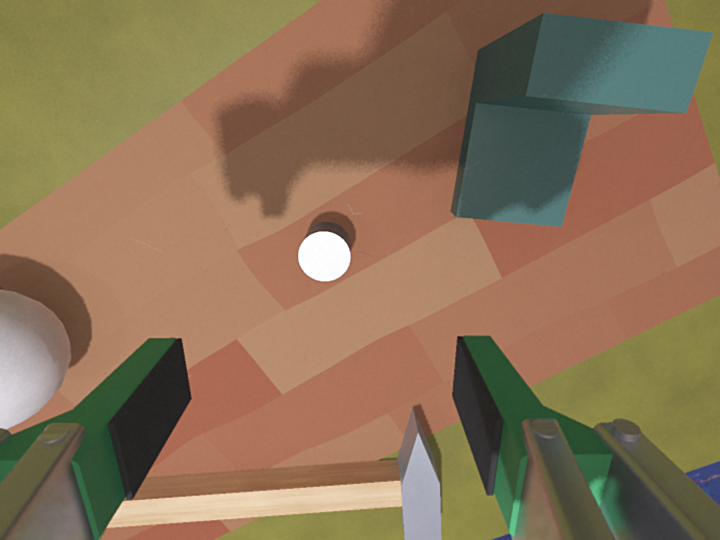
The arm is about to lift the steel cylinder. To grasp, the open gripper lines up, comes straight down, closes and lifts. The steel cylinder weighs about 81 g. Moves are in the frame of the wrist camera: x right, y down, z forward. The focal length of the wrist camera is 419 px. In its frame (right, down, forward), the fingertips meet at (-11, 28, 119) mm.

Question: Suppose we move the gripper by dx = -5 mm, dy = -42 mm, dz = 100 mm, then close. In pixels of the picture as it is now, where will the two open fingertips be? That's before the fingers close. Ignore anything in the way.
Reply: (257, 242) and (402, 242)

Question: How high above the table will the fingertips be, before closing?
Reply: 4 mm

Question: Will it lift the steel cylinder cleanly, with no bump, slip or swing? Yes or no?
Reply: Yes
